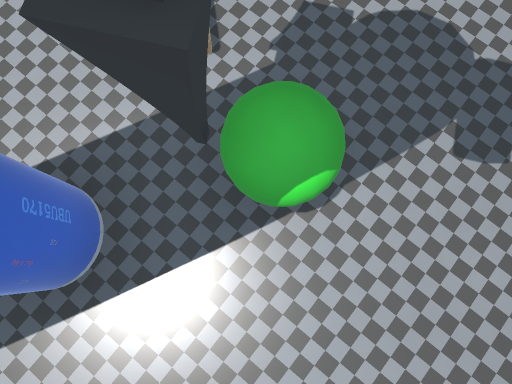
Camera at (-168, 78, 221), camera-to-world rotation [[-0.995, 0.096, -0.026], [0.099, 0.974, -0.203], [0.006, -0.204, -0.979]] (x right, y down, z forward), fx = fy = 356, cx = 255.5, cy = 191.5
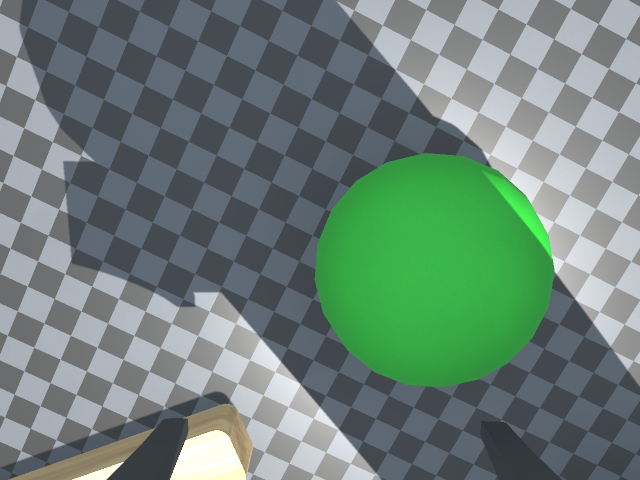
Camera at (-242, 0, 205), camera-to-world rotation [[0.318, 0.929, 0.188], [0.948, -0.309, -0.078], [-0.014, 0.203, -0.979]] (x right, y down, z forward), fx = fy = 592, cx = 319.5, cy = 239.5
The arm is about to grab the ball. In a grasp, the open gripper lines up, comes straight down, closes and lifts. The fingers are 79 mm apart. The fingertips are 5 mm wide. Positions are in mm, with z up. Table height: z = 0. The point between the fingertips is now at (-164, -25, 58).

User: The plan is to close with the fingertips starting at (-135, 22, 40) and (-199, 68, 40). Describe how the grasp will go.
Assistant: The fingers miss it, and close on air.
